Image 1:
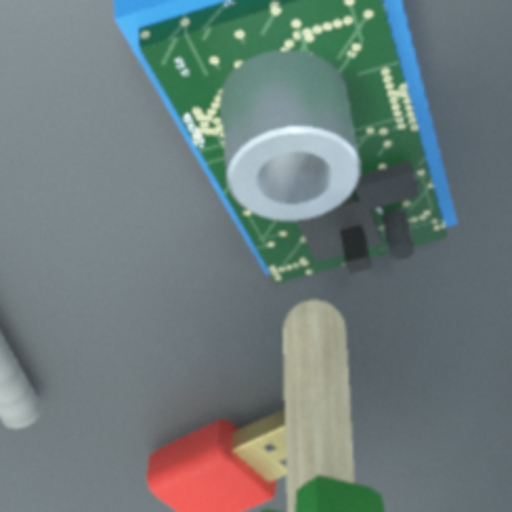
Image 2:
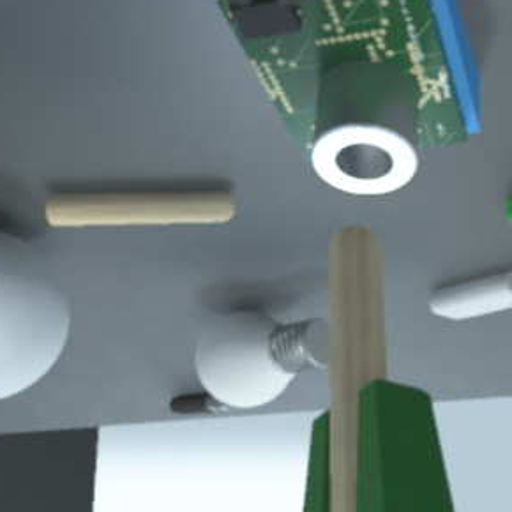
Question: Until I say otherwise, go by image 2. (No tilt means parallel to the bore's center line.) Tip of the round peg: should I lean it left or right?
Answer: Right.
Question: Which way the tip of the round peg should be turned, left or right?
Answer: It should be turned to the right.
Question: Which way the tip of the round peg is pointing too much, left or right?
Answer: It points too much to the left.
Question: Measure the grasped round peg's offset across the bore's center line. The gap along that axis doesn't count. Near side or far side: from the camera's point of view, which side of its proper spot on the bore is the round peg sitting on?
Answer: Near side
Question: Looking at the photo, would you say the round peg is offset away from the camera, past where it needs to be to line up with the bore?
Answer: No
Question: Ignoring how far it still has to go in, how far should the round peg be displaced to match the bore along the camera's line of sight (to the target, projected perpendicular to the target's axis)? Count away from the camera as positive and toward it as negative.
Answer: +4.4 mm
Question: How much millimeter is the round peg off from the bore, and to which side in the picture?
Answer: 0.7 mm to the left
